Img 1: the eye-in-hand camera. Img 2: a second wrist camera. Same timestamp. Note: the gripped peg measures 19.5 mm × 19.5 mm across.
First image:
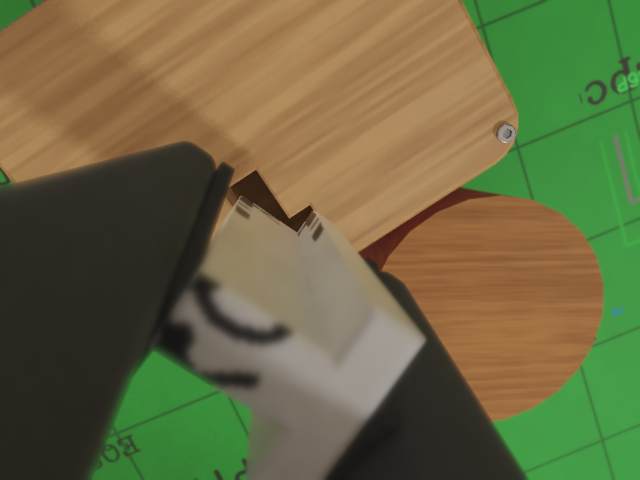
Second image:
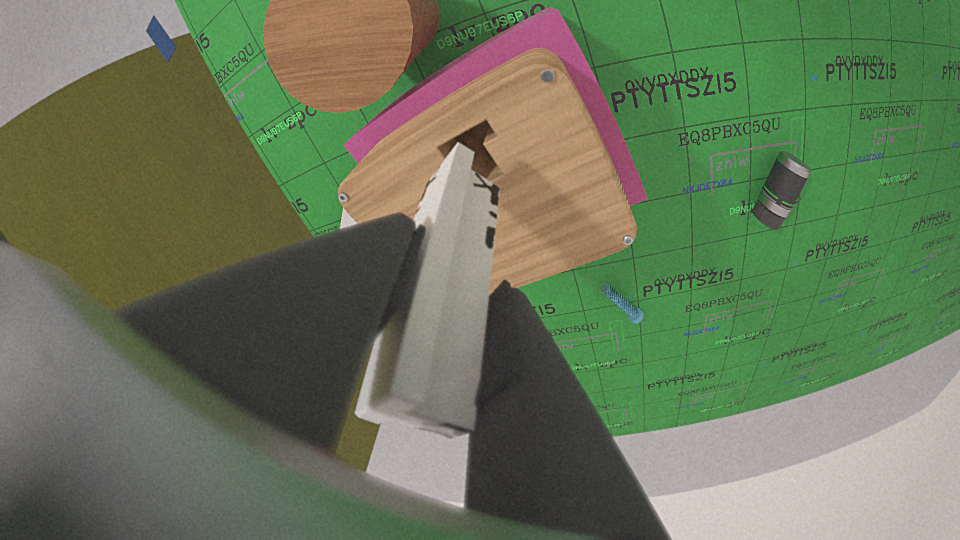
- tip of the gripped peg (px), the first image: (270, 237)
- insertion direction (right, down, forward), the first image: [-0.12, -0.27, 0.96]
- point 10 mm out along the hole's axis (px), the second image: (472, 170)
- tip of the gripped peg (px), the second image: (467, 178)
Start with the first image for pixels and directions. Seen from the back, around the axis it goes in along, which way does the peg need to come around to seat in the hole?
Clockwise
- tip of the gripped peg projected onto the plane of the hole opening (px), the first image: (267, 218)
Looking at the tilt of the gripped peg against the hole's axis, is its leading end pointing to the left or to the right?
right
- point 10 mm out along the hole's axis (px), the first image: (266, 229)
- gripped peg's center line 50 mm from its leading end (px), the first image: (270, 296)
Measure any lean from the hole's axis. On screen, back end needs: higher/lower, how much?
Lower, 7°
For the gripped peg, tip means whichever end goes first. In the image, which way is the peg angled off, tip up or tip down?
Tip down
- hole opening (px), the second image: (476, 157)
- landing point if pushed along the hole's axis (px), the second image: (475, 157)
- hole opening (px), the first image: (264, 218)
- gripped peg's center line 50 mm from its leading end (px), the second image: (440, 308)
